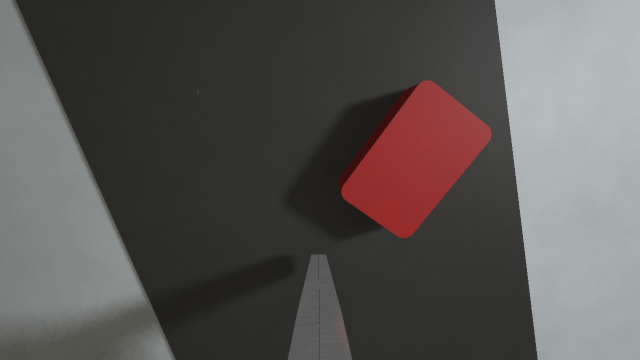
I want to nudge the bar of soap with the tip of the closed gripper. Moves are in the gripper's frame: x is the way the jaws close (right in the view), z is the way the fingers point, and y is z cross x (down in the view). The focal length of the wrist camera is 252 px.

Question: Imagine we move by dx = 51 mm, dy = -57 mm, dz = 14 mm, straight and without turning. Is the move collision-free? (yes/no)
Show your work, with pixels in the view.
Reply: Path of the gripper's tip: (318, 263) to (395, 173)
Height above the table: 13 mm to 3 mm
After 39 mm, a finger hits the bar of soap at (371, 217).
Answer: no
